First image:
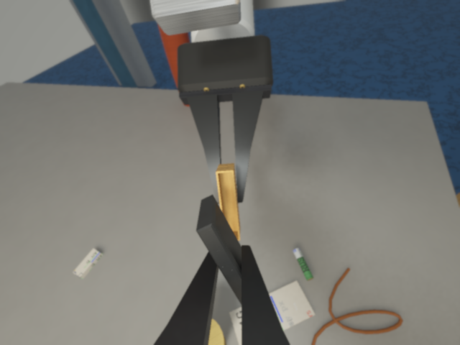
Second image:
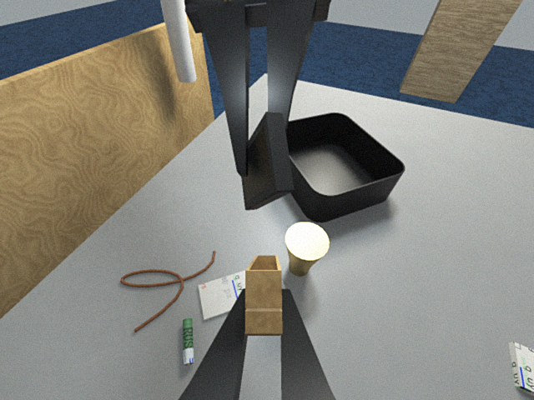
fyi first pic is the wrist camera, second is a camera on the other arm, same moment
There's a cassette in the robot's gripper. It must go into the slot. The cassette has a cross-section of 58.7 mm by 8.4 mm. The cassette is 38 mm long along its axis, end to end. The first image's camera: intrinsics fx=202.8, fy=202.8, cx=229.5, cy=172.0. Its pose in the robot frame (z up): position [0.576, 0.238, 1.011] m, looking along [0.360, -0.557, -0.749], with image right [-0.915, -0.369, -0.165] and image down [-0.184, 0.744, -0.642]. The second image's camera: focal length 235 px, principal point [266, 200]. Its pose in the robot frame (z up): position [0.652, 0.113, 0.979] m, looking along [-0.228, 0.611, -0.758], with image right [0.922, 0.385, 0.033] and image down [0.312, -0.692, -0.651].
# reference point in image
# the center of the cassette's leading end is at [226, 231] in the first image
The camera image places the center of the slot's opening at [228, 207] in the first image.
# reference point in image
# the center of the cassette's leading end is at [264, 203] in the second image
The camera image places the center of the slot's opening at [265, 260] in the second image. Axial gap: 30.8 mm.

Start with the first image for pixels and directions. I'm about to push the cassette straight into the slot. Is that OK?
Not yet. Swing the cassette's back end 7° to the left, pivoting on its leading end. Roll it 20° clockwise, as seen from its back end. Shift the cassette 2.5 mm toward the viewer. Then push it straight in.

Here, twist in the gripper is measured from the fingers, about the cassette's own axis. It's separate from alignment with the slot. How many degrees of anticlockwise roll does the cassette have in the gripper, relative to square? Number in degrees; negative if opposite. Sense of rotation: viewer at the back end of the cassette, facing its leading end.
25
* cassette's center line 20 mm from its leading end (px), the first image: [228, 250]
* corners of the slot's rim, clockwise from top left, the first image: [217, 173], [231, 172], [238, 239], [225, 239]
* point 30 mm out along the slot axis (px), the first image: [225, 227]
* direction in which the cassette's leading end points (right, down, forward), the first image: [-0.07, -0.28, 0.96]
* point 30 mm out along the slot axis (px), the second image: [265, 203]
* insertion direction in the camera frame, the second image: [0.01, 0.99, -0.14]
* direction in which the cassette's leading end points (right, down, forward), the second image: [0.13, 0.98, -0.14]
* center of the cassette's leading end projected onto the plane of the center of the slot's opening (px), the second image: [265, 260]
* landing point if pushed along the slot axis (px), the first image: [229, 210]
